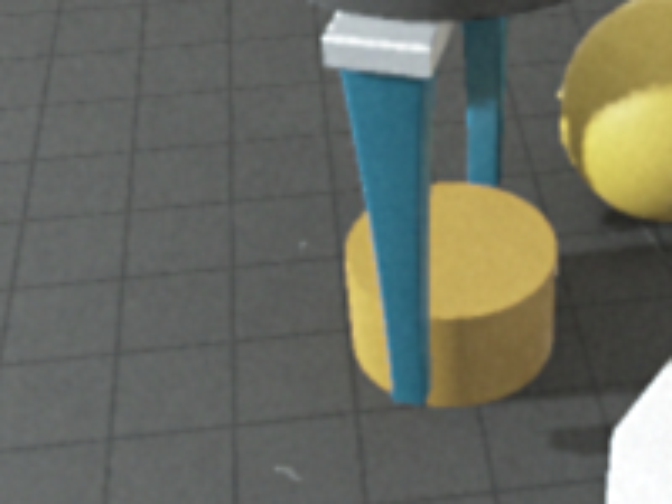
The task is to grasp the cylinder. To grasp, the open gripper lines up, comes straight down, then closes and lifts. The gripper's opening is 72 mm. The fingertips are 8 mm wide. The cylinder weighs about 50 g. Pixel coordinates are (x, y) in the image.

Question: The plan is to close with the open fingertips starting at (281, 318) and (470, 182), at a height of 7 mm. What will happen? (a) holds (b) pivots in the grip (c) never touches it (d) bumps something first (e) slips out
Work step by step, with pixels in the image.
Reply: Way in: clear.
Between the pads: nothing. They close 3 mm to the side of it.
Answer: c
